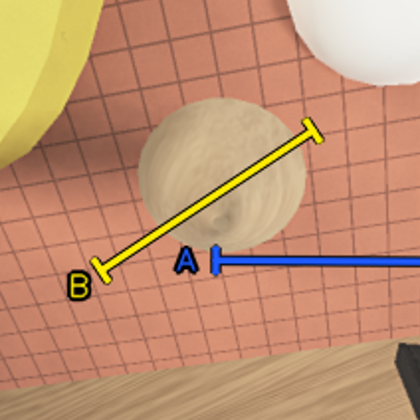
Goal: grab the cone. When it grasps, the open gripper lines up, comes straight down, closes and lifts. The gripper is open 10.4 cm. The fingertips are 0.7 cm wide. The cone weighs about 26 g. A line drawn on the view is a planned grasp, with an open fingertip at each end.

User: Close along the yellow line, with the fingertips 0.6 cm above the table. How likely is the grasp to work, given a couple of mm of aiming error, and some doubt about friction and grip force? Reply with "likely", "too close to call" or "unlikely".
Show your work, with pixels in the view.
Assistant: Open fingertips: [101, 270] and [312, 130]
Way in: clear.
The fingers overlap it by 2.8 cm from their tips.
They meet a corner or a slope.
That's too steep for friction to hold.
Answer: unlikely
